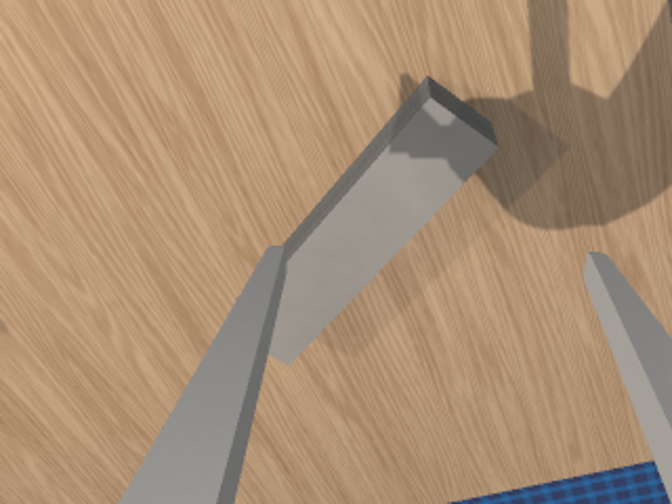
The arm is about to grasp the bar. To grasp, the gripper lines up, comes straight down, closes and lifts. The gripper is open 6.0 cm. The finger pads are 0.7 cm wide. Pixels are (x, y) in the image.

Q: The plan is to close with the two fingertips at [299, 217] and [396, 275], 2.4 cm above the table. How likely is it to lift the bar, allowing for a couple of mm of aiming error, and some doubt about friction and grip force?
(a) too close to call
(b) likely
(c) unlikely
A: a
